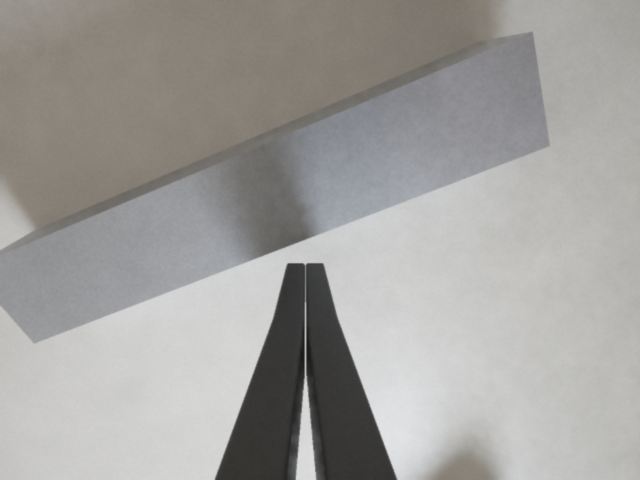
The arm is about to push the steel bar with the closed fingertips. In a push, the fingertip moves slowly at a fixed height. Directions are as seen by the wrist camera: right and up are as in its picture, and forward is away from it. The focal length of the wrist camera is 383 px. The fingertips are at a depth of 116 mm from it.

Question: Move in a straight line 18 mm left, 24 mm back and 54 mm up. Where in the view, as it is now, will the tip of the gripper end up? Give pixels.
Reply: (224, 76)

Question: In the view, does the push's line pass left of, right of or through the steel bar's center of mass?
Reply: Right of it

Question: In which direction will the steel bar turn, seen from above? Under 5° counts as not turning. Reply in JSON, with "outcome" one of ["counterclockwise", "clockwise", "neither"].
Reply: {"outcome": "counterclockwise"}
